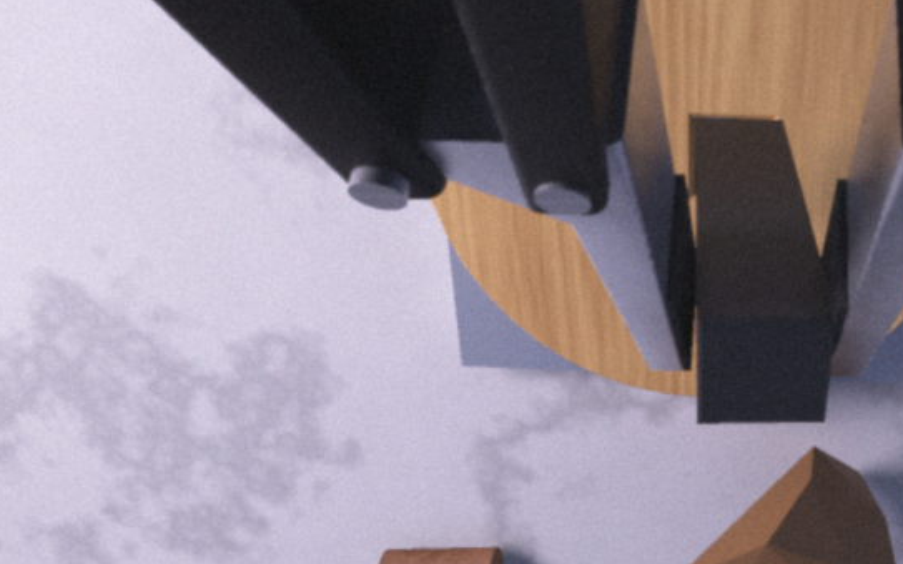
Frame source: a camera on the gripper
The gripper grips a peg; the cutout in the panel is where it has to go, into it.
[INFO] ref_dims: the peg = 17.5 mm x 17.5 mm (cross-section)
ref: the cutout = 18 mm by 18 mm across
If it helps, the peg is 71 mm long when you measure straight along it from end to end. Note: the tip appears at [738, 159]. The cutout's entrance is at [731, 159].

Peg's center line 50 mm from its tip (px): [753, 287]
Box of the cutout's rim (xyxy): [692, 117, 772, 198]
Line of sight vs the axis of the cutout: 10.7 degrees
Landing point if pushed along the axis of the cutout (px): [740, 145]
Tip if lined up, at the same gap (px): [728, 174]

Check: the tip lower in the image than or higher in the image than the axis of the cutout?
Higher

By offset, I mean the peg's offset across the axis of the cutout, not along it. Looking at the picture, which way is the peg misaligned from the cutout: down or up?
Up

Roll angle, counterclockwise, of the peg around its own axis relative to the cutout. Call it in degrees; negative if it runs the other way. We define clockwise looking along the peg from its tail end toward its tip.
0.2

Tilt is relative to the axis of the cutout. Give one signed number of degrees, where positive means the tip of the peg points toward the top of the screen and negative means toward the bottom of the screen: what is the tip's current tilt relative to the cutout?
12.1

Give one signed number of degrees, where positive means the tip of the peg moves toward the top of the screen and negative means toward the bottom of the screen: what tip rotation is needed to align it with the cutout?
-12.1

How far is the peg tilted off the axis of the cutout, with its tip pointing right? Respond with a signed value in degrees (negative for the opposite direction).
-4.6

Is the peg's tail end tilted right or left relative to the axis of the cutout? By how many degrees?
Right, 4.6 degrees
